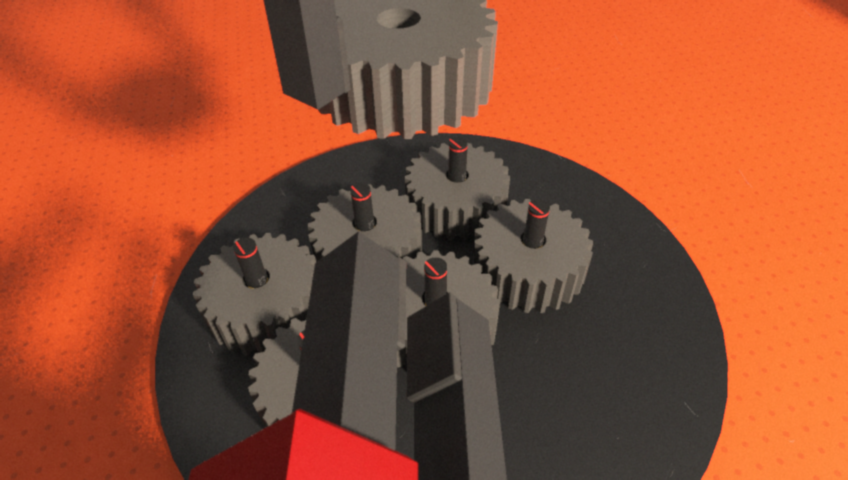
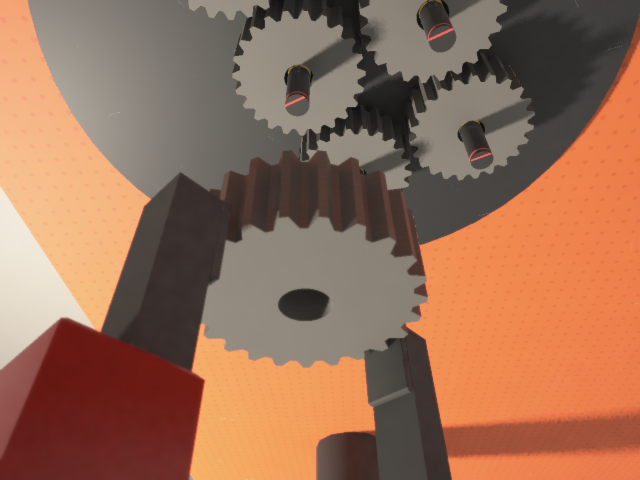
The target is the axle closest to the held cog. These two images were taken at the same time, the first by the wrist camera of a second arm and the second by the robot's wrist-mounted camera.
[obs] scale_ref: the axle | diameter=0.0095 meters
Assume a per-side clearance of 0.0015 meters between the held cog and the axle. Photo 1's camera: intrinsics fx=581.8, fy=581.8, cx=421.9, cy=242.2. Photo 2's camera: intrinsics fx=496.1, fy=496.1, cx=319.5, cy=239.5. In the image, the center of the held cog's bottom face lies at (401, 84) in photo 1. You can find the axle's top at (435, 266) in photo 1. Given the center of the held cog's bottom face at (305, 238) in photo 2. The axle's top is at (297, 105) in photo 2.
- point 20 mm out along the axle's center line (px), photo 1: (435, 232)
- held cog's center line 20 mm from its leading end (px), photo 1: (399, 22)
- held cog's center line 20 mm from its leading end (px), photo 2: (305, 300)
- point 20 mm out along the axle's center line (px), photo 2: (295, 134)
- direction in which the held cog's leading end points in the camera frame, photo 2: [-0.01, -0.72, 0.70]
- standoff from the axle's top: 83.2 mm
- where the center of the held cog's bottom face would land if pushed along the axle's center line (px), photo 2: (310, 82)
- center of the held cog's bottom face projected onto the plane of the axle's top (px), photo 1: (410, 259)

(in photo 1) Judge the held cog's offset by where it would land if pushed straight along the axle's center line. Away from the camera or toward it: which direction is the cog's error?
Away from the camera.

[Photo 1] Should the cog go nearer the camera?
Yes

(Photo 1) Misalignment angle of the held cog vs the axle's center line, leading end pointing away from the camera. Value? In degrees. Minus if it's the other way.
-0.9

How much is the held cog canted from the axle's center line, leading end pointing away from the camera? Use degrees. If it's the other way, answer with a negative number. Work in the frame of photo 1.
-0.9

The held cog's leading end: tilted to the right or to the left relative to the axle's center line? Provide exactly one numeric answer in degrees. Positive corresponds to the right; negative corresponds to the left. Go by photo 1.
-0.6
